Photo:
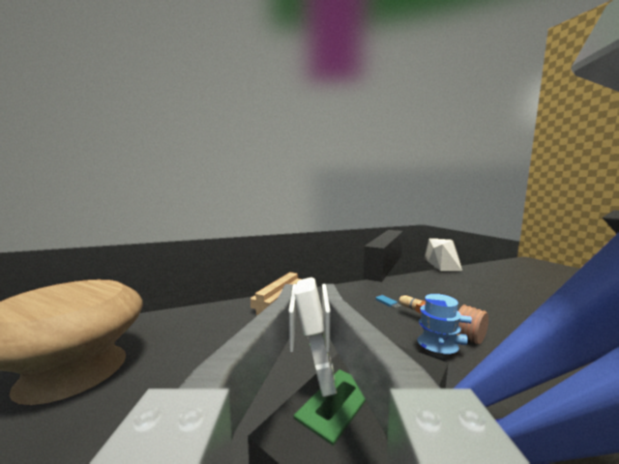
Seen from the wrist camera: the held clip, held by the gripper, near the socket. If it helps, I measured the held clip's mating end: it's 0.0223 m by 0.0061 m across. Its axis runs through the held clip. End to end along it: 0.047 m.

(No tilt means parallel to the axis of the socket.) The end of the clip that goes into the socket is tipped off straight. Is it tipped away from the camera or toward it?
toward
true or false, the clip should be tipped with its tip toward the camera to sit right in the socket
false
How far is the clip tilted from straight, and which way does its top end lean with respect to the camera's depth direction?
9 degrees, top end away from the camera
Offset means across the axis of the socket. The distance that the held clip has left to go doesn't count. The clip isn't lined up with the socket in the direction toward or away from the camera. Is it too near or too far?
Too far
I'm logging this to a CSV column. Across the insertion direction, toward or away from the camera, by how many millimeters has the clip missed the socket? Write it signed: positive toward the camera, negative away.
-6.8
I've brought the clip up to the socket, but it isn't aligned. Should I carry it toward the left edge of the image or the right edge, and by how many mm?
The right edge, 3.8 mm
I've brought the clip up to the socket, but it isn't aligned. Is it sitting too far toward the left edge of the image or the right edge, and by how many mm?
The left edge, 3.8 mm
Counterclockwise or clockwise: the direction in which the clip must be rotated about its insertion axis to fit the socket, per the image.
clockwise
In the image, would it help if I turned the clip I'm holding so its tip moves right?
No
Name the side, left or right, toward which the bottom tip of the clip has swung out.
right
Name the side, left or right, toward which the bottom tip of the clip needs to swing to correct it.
left
